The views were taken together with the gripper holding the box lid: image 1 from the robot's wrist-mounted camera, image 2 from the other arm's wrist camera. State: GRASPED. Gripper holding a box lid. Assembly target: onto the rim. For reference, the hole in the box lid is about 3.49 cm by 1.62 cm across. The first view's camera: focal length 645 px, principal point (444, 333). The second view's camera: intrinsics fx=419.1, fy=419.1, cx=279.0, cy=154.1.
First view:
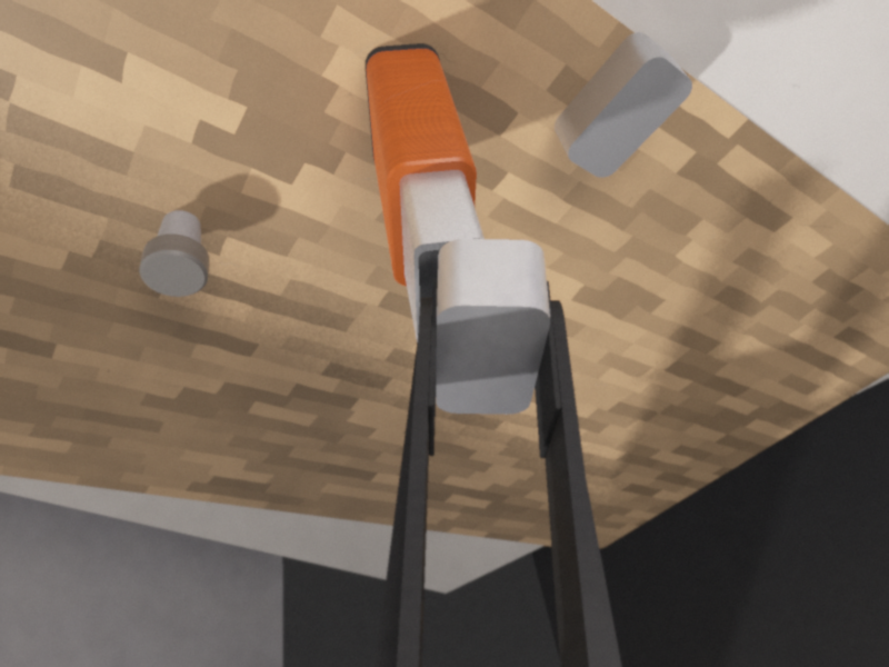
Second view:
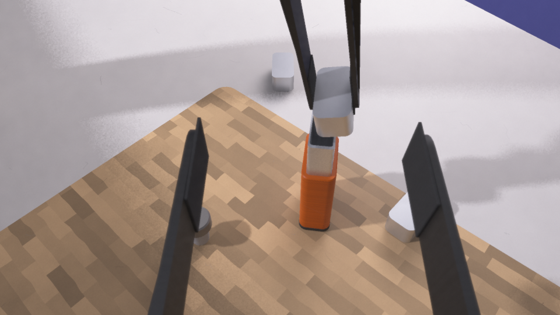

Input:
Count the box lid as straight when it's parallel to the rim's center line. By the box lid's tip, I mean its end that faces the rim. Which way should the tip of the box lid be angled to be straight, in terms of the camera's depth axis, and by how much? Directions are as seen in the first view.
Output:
Away from the camera, 3°
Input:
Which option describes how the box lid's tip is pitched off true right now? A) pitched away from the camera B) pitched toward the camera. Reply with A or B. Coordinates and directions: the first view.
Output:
B
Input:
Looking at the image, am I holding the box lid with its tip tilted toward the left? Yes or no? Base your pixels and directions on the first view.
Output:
No
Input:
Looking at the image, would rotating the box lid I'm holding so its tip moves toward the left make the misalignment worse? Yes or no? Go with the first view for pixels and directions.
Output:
No
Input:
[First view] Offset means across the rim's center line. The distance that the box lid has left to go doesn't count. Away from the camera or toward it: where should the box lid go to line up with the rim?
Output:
Away from it
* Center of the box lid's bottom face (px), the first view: (486, 302)
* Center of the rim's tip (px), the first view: (449, 298)
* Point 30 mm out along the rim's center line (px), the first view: (475, 406)
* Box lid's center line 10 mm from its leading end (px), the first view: (487, 341)
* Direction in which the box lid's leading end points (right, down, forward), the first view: [0.02, -0.81, 0.58]
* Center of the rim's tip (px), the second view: (323, 127)
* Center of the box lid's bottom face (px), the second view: (336, 110)
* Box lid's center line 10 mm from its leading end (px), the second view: (334, 98)
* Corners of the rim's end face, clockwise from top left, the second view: (312, 106), (338, 108), (334, 149), (307, 147)
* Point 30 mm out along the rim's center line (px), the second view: (327, 87)
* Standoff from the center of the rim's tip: 8 mm
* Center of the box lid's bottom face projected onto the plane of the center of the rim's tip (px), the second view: (334, 121)
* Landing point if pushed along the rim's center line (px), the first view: (478, 276)
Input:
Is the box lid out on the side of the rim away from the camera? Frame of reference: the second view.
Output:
Yes
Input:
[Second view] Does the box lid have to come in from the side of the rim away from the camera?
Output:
Yes
